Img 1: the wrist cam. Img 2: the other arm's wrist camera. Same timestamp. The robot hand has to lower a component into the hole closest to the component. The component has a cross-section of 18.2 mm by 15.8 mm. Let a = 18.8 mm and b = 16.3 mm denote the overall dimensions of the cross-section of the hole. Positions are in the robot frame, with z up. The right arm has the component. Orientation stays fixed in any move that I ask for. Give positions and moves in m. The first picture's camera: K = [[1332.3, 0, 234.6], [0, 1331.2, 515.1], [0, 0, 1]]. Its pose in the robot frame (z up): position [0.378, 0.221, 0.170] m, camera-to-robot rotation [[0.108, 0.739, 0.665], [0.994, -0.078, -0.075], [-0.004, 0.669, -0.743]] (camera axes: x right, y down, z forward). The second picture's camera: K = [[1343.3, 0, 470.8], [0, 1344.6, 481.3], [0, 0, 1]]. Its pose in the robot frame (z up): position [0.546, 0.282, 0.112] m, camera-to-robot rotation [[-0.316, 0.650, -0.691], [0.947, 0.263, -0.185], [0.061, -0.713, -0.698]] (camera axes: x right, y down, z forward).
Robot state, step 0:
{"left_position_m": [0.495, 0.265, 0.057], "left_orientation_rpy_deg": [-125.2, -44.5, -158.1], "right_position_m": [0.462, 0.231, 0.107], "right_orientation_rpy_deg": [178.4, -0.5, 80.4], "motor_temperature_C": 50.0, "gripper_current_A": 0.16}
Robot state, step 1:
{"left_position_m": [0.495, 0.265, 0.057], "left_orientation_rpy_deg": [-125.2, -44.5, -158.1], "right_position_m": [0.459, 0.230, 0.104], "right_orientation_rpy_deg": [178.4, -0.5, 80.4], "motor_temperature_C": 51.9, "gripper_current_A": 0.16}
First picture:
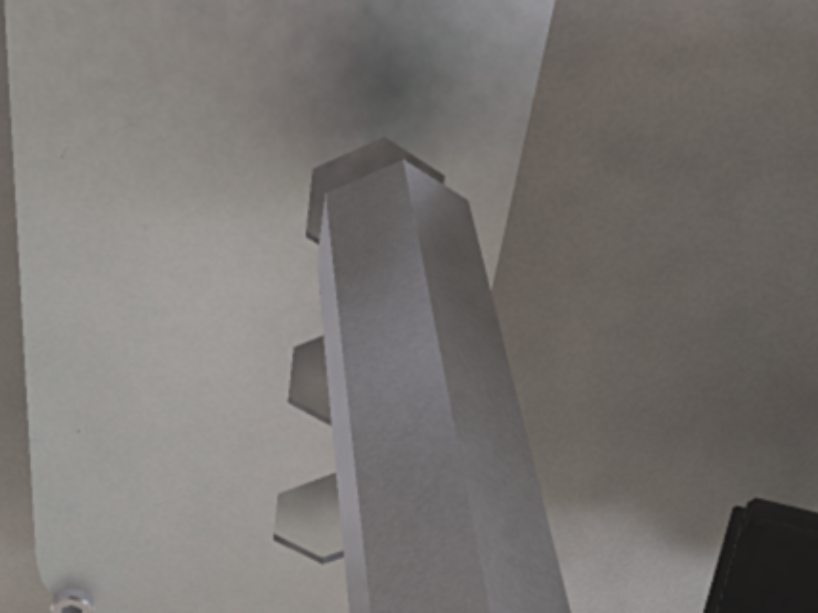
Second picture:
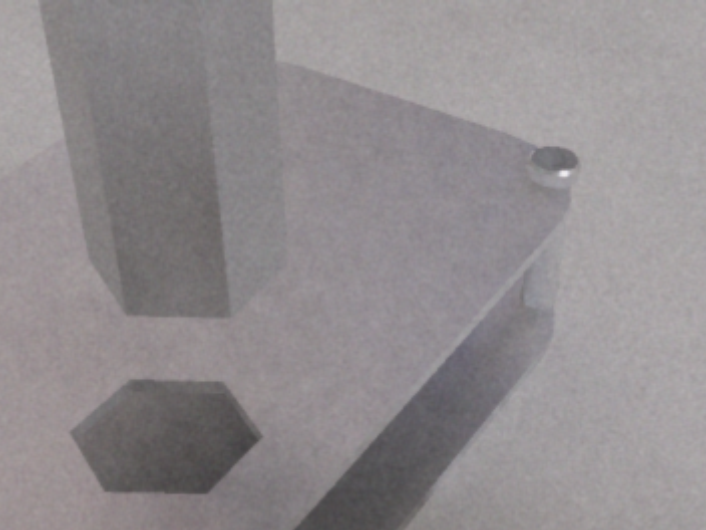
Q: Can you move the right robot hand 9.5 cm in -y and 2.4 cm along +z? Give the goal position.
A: [0.459, 0.135, 0.128]
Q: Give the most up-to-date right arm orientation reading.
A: [178.4, -0.5, 80.4]
